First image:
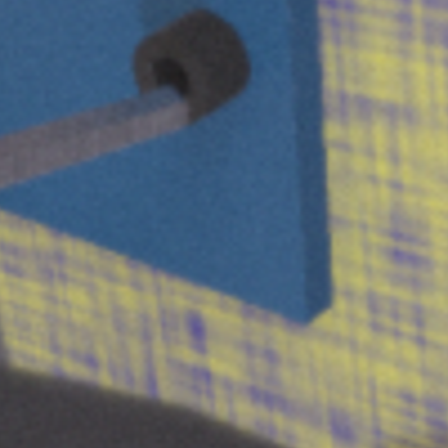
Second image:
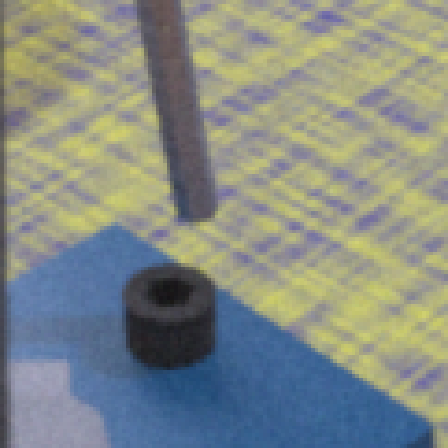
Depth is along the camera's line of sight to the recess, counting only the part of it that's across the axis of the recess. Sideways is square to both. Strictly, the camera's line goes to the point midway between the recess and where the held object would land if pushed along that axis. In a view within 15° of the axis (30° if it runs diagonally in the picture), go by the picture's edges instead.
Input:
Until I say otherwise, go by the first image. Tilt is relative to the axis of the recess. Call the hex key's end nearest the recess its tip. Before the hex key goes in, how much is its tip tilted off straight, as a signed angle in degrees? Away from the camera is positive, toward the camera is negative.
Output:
+8°
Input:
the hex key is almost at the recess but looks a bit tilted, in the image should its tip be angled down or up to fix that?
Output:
its tip should be angled up.
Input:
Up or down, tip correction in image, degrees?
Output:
Up 10°
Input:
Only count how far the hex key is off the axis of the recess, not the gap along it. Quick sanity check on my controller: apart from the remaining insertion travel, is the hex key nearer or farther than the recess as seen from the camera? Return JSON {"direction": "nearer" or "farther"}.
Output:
{"direction": "nearer"}
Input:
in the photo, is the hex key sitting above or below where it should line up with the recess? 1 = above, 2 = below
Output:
2
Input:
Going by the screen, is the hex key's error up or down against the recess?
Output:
The error is down on the screen.
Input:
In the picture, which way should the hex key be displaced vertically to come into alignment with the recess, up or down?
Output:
Up
